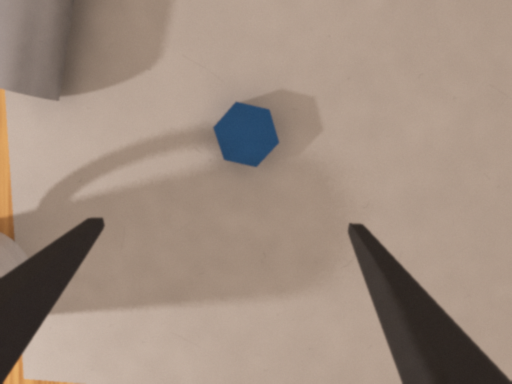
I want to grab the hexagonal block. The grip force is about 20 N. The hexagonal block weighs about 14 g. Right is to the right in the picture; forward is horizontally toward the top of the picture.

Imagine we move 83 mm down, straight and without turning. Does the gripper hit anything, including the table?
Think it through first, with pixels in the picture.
Path of the gripper's tip: [226, 224] to [239, 184]
Height above the table: 107 mm to 24 mm
Nothing is in the way.
Answer: No.
